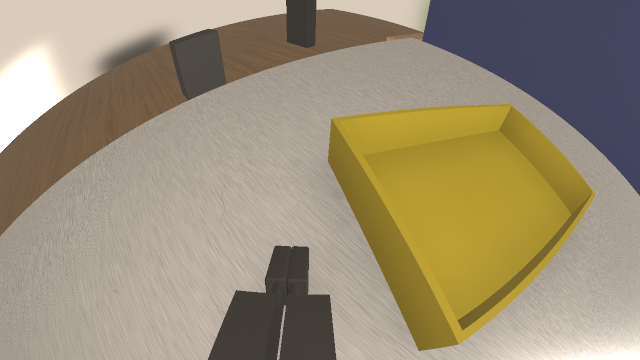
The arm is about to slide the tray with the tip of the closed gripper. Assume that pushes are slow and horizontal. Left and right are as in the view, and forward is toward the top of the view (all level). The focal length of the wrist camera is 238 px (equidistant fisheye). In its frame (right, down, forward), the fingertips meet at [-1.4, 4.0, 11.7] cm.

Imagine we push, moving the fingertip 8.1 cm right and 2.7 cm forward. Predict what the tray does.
It slides along with almost no turn.

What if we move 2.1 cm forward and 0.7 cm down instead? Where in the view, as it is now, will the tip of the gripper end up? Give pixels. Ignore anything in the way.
[294, 229]
